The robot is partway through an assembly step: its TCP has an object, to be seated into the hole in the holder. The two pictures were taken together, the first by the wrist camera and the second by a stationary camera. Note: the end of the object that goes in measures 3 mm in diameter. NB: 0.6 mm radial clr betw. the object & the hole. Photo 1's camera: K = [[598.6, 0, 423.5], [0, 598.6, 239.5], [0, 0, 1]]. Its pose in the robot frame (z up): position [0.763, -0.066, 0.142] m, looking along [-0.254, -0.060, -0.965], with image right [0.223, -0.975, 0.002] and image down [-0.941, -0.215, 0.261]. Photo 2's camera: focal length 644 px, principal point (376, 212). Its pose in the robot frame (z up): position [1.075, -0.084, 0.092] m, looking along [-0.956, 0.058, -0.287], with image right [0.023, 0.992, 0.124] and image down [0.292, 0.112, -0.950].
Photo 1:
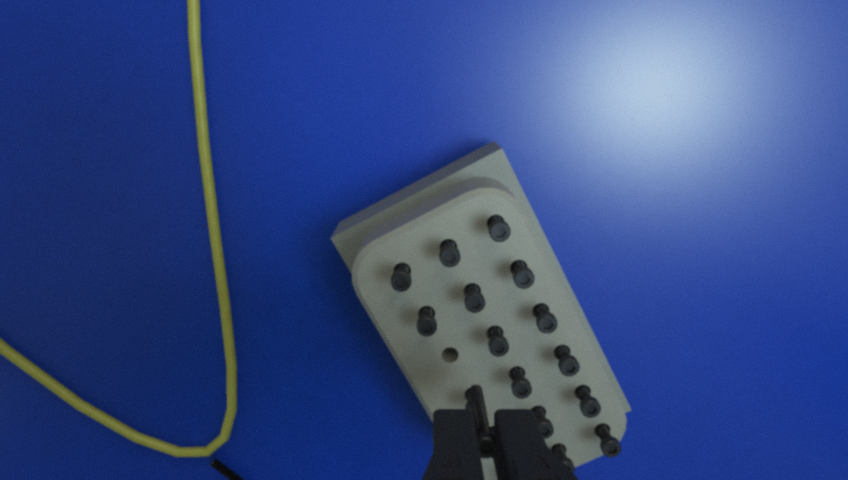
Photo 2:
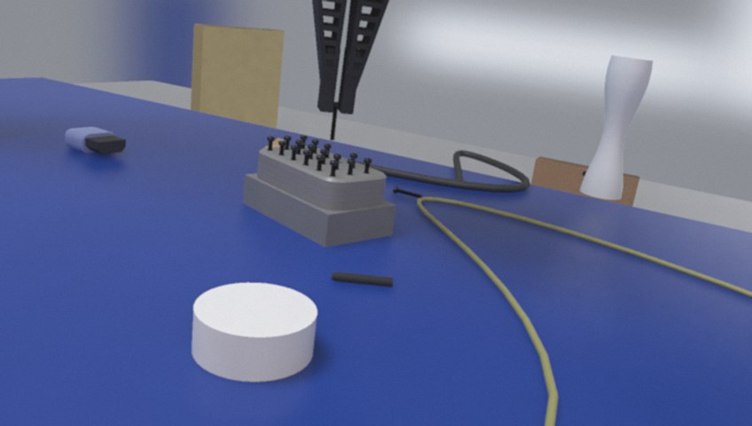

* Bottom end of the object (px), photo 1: (475, 389)
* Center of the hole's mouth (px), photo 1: (450, 355)
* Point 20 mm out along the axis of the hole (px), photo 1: (454, 397)
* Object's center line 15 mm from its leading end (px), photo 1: (482, 427)
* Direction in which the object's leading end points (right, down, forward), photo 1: [0.00, -0.26, 0.97]
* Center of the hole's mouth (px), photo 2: (339, 162)
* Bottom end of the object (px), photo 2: (332, 139)
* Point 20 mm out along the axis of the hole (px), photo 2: (342, 129)
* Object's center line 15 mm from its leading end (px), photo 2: (334, 114)
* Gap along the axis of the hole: 12.8 mm
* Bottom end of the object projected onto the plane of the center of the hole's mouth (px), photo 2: (329, 161)
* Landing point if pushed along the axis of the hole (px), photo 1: (471, 363)
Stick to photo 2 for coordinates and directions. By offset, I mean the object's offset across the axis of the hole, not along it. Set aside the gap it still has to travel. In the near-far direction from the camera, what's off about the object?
It's too far from the camera.
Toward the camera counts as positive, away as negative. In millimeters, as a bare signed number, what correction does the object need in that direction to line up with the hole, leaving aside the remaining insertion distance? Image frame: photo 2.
1.2
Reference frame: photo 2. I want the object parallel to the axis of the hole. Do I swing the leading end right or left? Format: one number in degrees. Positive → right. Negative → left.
0
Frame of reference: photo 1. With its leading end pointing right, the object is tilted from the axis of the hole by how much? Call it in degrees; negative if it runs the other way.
0
